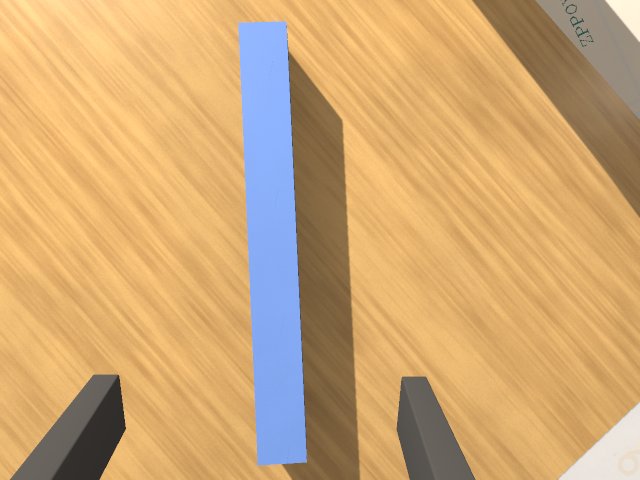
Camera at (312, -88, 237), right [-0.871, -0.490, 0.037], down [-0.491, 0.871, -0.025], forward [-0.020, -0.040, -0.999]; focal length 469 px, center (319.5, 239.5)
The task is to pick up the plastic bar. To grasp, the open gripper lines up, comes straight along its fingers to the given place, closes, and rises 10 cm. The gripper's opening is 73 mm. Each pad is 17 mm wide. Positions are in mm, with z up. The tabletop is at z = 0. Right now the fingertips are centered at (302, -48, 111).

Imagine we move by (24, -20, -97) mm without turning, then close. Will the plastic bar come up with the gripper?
Yes

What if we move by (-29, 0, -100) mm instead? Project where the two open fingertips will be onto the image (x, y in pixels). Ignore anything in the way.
(256, 364) and (408, 366)

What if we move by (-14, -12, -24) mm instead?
(210, 364) and (439, 365)

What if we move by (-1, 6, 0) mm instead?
(115, 424) and (392, 425)

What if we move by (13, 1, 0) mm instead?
(79, 381) and (356, 383)

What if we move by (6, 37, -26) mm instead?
(79, 472) and (310, 472)

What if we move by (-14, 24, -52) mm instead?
(175, 433) and (370, 433)
